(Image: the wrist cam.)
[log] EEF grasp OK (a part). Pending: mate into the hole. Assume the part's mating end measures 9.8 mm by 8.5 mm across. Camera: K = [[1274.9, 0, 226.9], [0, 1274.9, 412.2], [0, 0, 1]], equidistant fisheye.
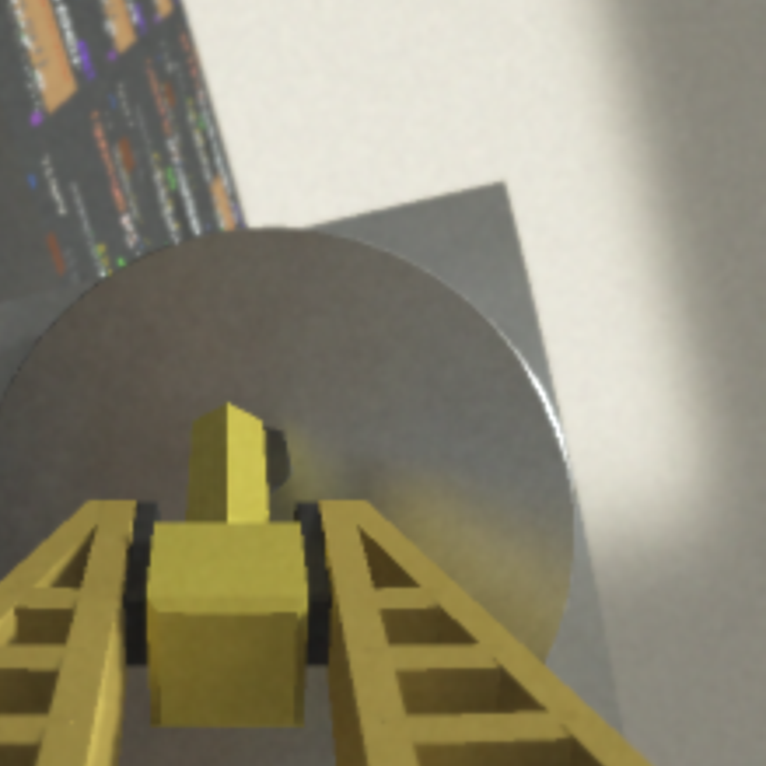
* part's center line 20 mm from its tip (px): [227, 514]
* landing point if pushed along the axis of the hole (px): [239, 439]
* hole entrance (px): [252, 461]

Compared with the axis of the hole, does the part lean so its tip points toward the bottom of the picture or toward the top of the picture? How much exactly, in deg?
24.1 degrees up

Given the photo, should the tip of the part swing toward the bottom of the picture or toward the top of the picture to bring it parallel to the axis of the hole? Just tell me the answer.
down
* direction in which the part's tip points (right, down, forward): [0.00, -0.38, 0.92]

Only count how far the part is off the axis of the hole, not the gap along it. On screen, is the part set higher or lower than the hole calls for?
higher

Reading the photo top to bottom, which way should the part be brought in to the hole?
Toward the bottom

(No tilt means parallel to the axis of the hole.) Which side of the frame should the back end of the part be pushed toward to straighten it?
Left

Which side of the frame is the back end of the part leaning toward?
Right
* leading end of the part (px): [227, 439]

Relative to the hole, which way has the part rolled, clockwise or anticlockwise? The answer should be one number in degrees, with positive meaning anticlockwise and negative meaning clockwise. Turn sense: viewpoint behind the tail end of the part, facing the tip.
-14.4

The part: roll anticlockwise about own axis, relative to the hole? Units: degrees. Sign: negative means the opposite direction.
-14.4

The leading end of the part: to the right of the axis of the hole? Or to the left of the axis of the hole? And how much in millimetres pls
2 mm left

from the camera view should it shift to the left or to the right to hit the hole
to the right

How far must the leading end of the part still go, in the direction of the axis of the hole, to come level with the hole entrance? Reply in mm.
Unclear from nearly end-on: about 0 to 17 mm. A side view would help.
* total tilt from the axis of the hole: 26.2 degrees
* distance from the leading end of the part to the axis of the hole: 3 mm
